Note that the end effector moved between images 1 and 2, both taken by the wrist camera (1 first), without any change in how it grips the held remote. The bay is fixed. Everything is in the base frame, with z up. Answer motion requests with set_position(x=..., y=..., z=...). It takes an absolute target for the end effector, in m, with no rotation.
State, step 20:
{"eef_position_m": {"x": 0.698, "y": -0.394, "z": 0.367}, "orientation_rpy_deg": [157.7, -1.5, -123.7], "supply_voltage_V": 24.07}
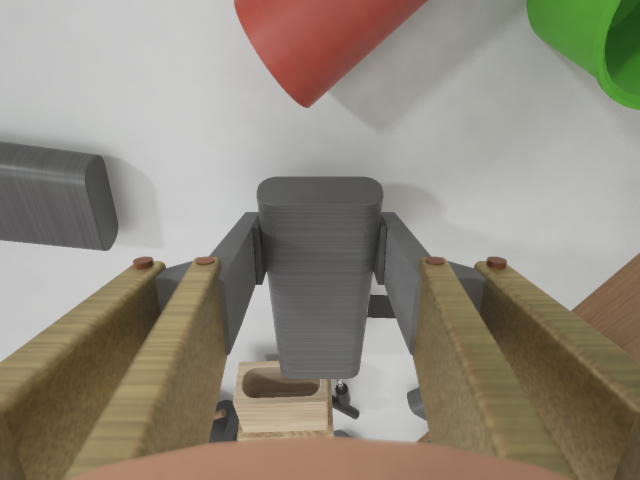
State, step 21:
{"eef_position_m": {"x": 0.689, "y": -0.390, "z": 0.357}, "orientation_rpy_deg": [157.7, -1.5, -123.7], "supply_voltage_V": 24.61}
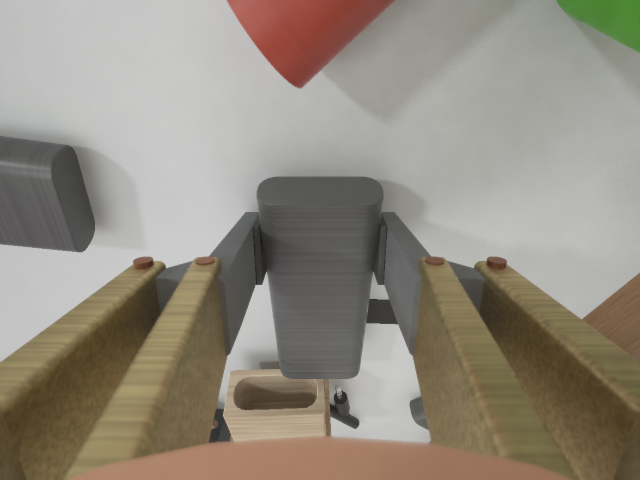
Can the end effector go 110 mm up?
set_position(x=0.689, y=-0.390, z=0.467)

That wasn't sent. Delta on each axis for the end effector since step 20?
{"x": -0.009, "y": 0.004, "z": -0.010}
